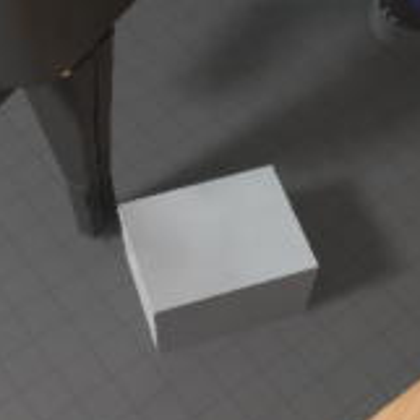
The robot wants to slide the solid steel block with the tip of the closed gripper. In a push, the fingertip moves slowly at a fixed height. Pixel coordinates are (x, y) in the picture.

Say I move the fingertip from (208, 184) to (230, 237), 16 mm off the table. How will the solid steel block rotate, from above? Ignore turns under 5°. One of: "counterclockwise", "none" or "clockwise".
clockwise
